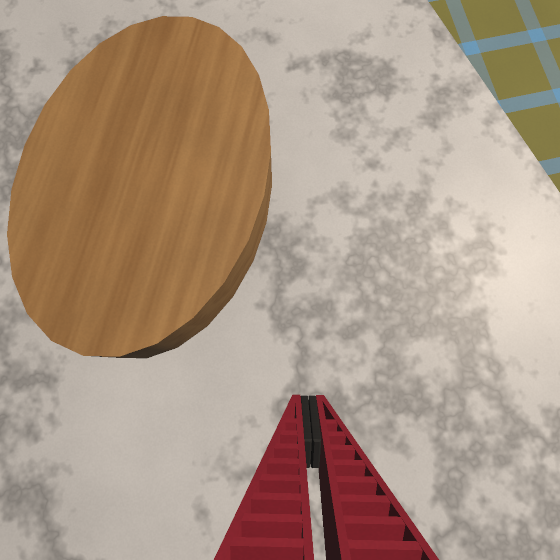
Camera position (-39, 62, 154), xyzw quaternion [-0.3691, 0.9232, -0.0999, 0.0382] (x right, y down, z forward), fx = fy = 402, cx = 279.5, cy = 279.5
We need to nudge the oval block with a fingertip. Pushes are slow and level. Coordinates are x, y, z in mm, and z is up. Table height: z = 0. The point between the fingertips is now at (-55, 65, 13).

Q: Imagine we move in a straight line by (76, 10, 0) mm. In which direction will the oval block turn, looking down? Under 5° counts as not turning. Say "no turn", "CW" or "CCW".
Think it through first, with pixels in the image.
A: The push goes from (307, 407) to (134, 277).
In the image, it goes mostly left.
The center of mass is at (154, 186).
The push's line passes below the center of mass.
Pushing left, below the center of mass, turns it clockwise.
Answer: CW
